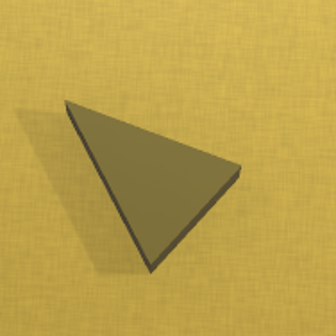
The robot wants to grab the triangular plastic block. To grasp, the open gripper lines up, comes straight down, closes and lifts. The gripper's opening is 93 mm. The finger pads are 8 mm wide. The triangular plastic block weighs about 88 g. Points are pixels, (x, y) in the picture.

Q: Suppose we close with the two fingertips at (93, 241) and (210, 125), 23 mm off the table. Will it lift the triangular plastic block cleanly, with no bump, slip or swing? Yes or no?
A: Yes
